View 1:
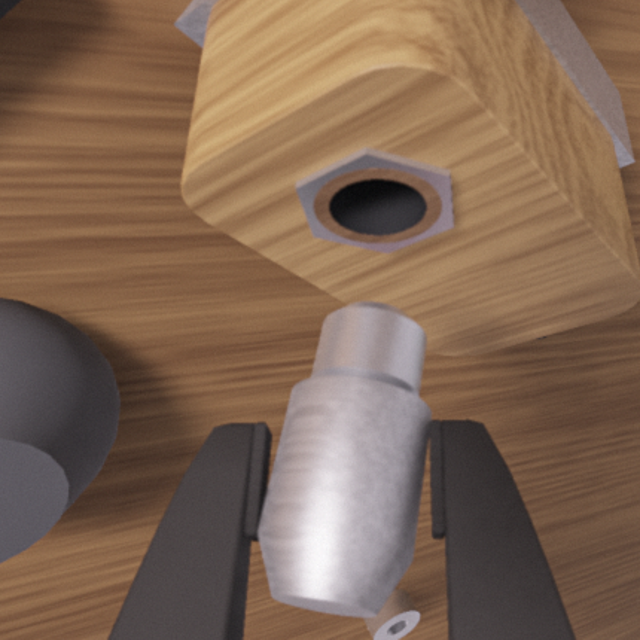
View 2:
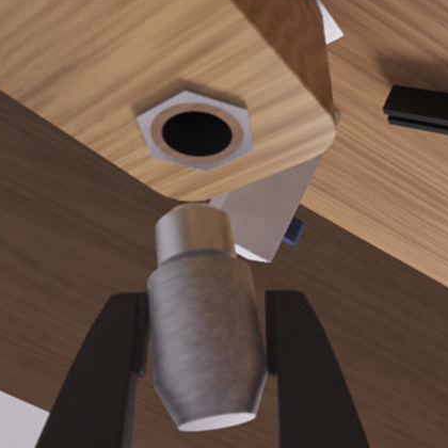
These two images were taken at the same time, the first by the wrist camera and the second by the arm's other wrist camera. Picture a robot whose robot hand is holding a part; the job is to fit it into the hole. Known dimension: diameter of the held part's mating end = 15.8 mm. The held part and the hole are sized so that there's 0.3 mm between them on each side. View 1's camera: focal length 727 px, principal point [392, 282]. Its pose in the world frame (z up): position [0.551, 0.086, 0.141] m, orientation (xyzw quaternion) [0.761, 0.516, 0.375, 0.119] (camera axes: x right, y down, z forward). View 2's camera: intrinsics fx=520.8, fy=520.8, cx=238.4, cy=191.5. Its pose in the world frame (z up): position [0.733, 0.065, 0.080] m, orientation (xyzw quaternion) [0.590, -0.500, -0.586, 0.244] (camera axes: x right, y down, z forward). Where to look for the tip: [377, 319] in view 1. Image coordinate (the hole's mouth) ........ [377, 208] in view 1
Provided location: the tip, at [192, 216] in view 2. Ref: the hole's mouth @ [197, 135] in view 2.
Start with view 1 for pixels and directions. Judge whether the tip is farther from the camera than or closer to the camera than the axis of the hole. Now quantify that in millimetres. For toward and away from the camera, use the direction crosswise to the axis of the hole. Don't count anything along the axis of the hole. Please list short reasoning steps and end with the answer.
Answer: View 1: tip at [377, 319], hole at [377, 208]
View 2: tip at [192, 216], hole at [197, 135]
Let g be the gap along the axis, d the offset away from view 1's camera, and s the offset to the right in view 1
s ≈ -0.1 mm
In view 1 it looks 16.8 mm out along the axis: 0.82 g + 0.58 d = 16.8
In view 2 it looks 17.0 mm out along the axis: 0.77 g - 0.63 d + 0.06 s = 17.0
Solving: g = 21.2 mm, d = -1.0 mm
Answer: Closer, 1.0 mm

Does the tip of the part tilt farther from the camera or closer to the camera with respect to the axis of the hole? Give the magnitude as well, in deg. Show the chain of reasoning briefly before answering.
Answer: If it were straight, the part would be seen about 63° from end-on
It's seen about 62° from end-on
Its back end leans 63 - 62 = 1° closer to the camera, so its tip points farther from the camera
Answer: Farther, 1°

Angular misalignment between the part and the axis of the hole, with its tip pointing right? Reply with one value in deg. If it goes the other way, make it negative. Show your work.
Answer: Tip at [377, 319]
30 mm back along its center line: [340, 520]
If it were straight, that would be at [377, 524]
The difference has a component of 37.5 px left
At about 7.64 px/mm, that's 37.5 / 7.64 = 4.9 mm
Its back end leans asin(4.9 / 30) = 9° that way, so its tip points right
Answer: 9
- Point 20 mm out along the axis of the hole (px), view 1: [378, 315]
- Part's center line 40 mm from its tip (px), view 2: [216, 419]
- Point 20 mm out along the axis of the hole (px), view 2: [191, 208]
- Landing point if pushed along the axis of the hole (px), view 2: [197, 137]
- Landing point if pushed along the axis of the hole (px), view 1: [377, 205]

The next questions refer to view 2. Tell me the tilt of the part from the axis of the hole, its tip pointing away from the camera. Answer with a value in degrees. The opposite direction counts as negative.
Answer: -1
